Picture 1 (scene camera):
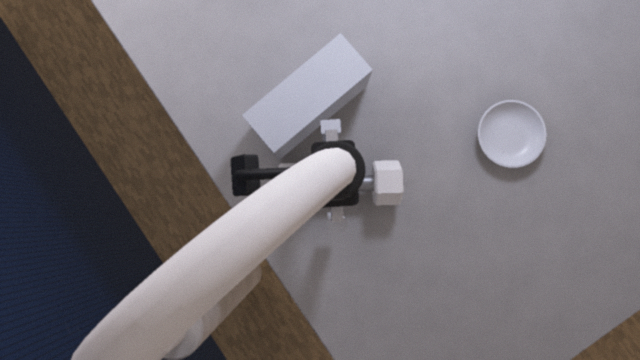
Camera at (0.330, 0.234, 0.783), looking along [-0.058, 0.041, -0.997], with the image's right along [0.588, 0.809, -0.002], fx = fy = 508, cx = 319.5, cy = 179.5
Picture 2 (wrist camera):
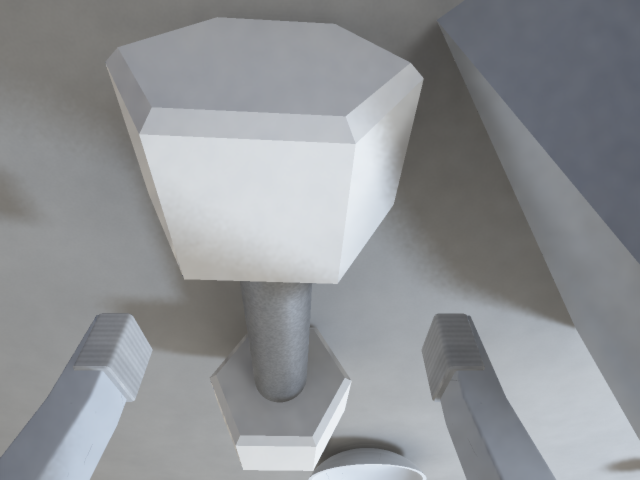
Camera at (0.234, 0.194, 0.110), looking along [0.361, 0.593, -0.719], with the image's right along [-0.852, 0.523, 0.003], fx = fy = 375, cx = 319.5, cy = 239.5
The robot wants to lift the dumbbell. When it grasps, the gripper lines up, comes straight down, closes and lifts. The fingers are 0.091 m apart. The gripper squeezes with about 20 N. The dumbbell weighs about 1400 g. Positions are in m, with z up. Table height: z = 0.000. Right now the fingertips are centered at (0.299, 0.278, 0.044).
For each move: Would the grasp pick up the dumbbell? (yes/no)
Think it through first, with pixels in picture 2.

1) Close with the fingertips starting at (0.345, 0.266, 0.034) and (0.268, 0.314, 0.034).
Open fingertips: (163, 330) and (412, 331)
Their height above the table: 0.034 m
Way in: clear.
The fingers overlap it by 0.007 m from their tips.
They meet a corner or a slope.
That's too steep for friction to hold.
Answer: no
